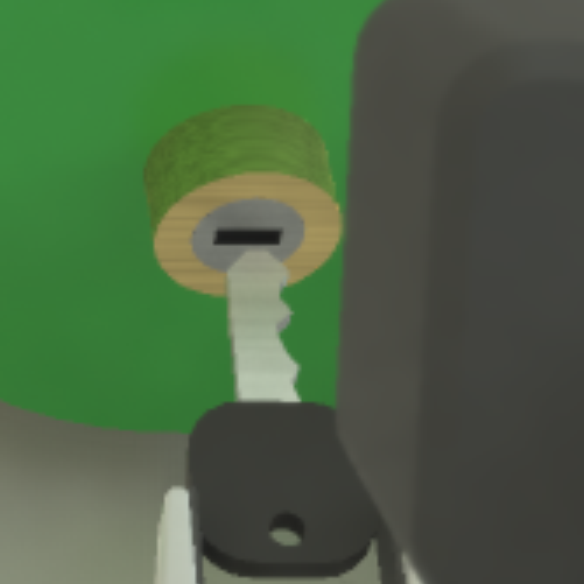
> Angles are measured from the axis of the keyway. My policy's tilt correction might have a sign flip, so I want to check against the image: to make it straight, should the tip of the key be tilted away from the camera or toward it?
The tip should be tilted away from the camera.
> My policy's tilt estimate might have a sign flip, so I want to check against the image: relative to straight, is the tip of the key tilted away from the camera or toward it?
The tip is tilted toward the camera.
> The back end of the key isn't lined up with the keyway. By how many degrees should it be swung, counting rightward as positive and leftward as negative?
+4°
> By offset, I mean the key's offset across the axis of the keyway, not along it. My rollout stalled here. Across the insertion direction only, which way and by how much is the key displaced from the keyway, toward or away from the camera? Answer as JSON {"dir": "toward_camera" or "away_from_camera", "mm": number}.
{"dir": "away_from_camera", "mm": 1.0}
